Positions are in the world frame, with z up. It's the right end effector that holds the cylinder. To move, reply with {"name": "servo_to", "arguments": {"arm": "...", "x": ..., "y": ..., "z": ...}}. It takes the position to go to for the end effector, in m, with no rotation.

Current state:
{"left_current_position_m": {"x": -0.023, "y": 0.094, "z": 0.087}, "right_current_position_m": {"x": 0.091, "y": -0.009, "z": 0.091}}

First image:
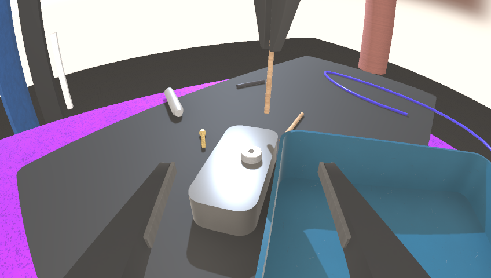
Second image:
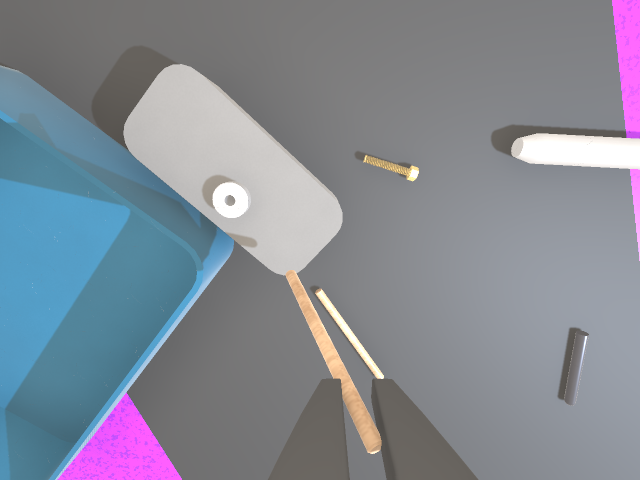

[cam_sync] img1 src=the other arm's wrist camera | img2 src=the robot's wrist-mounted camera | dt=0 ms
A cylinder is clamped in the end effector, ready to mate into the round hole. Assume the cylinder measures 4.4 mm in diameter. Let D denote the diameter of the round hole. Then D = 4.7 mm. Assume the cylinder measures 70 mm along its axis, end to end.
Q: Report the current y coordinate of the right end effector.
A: -0.009
